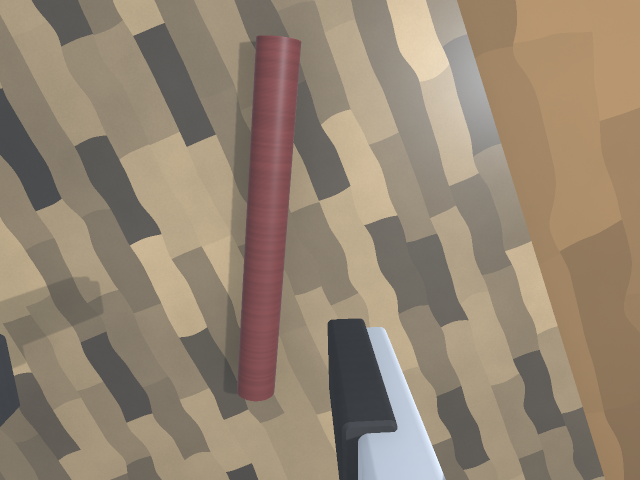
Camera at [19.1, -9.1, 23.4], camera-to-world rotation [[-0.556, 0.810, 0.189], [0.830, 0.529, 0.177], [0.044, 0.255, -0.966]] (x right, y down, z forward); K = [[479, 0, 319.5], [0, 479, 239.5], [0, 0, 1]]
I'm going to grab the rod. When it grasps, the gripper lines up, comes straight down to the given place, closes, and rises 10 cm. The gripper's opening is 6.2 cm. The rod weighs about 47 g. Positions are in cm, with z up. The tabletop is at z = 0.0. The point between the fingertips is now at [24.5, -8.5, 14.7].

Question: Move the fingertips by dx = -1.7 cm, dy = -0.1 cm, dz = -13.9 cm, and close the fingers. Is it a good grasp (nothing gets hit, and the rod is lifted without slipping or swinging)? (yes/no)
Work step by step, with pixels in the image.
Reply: Open fingertips: [197, 189] and [328, 184]
Their height above the table: 0.8 cm
Way in: clear.
The fingers overlap it by 1.2 cm from their tips.
Width at the pads: 2.0 cm
Once gripped, the pads press on it head-on.
Weight: about 47 g
Center of mass: [266, 231], 2.1 cm horizontally from the middle of where it's gripped
The pads can hold that.
Answer: yes

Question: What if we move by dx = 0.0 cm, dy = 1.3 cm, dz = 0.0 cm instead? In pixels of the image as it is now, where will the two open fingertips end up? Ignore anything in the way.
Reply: [73, 401] and [378, 386]

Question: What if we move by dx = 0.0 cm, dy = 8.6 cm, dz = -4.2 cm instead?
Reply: [350, 433] and [544, 422]

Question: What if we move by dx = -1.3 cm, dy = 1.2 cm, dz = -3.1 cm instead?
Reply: [146, 292] and [385, 282]
